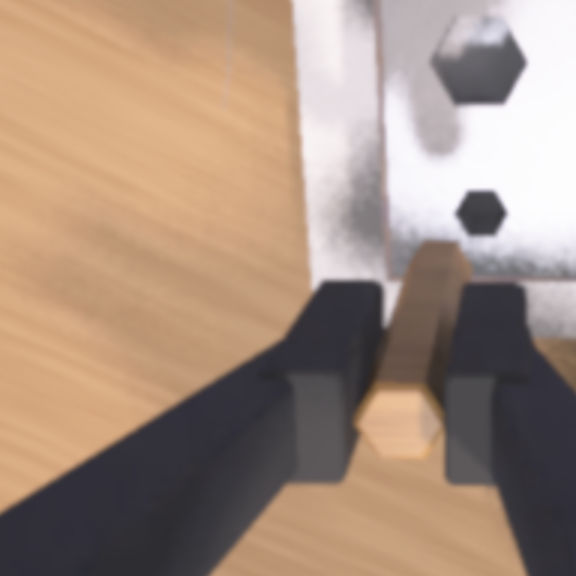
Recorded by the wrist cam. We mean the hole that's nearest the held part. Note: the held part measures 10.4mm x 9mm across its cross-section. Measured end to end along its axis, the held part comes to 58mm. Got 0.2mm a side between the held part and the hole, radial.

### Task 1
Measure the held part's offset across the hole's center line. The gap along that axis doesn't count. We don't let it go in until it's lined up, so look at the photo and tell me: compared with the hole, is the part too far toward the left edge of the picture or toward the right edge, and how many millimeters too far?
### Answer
Toward the left edge, 5.5 mm

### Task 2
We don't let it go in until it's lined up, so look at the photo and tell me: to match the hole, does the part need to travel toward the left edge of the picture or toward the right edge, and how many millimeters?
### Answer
Toward the right edge, 5.5 mm

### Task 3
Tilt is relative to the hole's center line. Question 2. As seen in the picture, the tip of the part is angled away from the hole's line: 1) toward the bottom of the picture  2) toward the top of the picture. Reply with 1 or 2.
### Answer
2

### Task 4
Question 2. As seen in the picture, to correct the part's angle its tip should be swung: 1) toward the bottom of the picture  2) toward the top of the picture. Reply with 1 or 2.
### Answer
1

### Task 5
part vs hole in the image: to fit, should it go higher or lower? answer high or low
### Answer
high

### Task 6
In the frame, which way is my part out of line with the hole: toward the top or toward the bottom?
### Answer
bottom

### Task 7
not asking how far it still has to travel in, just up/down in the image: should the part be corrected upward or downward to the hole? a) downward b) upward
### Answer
b
